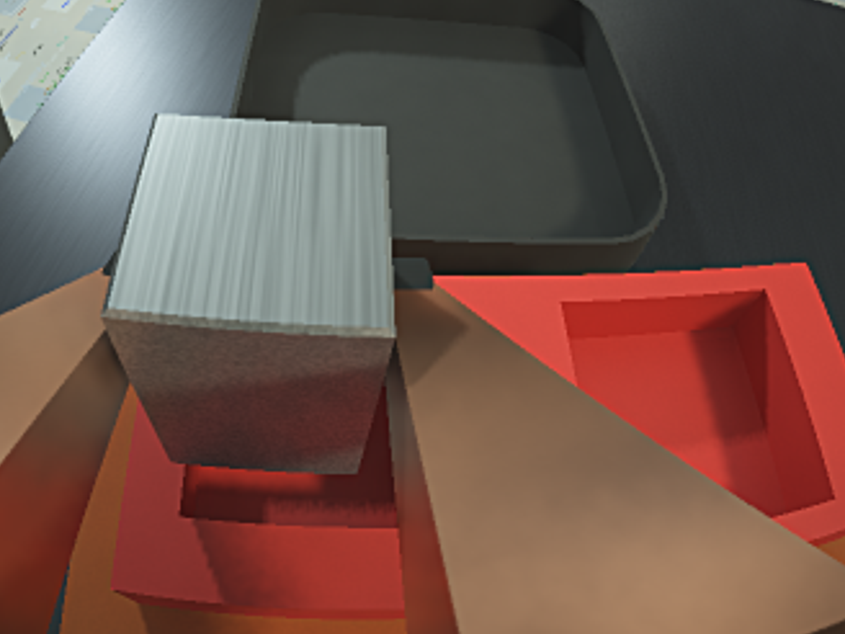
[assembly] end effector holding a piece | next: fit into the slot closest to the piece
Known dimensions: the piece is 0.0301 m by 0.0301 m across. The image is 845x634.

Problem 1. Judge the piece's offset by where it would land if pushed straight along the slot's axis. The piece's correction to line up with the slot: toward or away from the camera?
Toward
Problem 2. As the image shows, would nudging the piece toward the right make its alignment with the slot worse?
No
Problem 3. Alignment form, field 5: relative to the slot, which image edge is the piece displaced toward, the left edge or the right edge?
Left edge
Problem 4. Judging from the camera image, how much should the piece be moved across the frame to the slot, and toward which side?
4.7 mm toward the right
